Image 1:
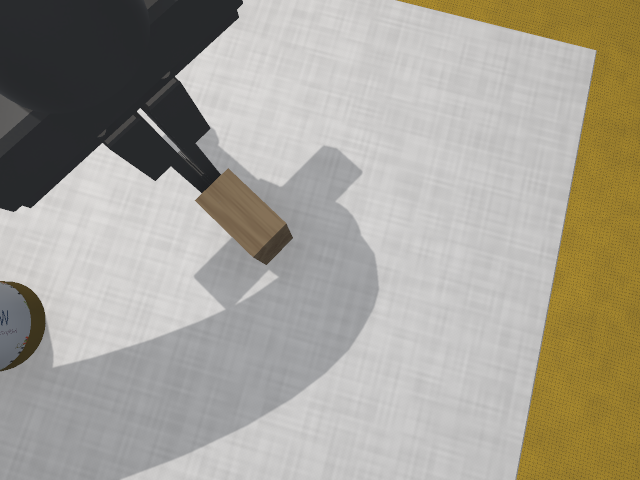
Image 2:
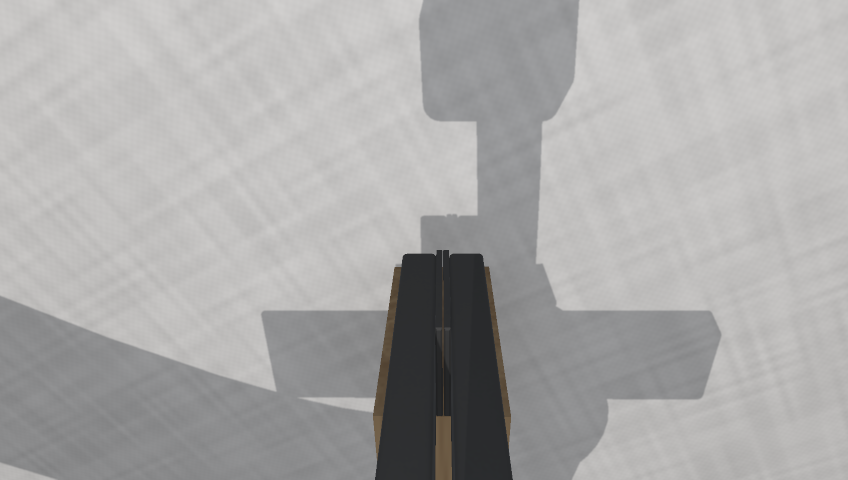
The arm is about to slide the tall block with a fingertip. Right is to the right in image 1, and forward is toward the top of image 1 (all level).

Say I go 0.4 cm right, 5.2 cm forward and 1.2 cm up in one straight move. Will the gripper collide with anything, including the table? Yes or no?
No
